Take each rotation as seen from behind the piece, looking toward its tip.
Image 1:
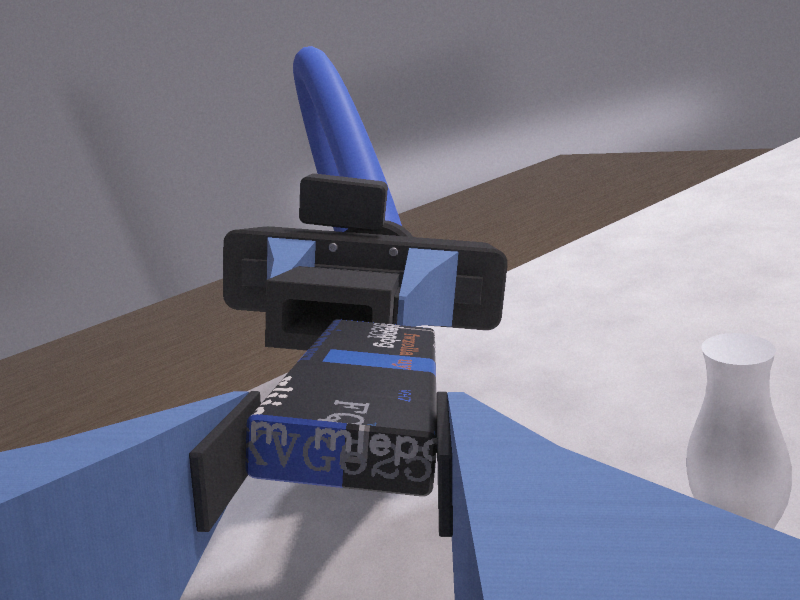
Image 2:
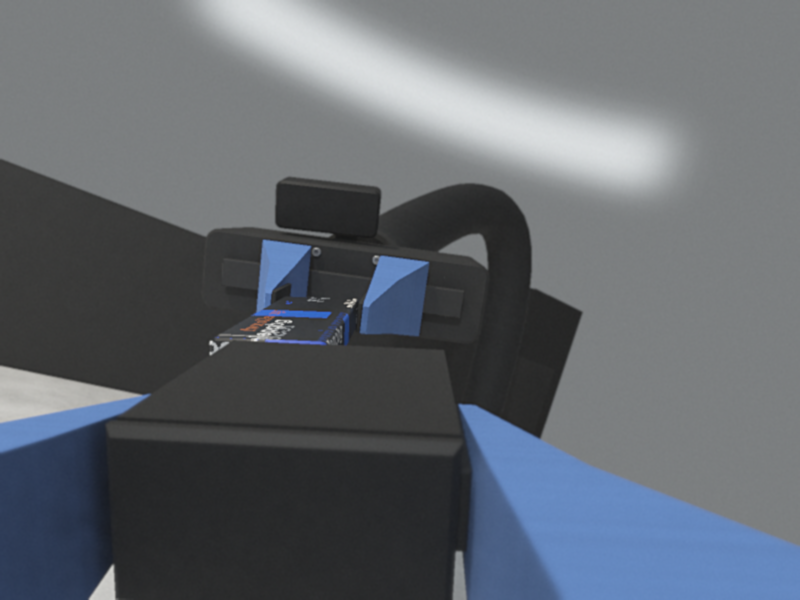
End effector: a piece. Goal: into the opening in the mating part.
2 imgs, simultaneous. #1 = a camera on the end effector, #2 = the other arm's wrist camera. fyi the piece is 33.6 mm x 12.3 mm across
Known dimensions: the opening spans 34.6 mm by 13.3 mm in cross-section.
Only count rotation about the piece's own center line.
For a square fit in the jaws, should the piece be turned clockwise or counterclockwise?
Counterclockwise

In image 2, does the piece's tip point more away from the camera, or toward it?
Toward
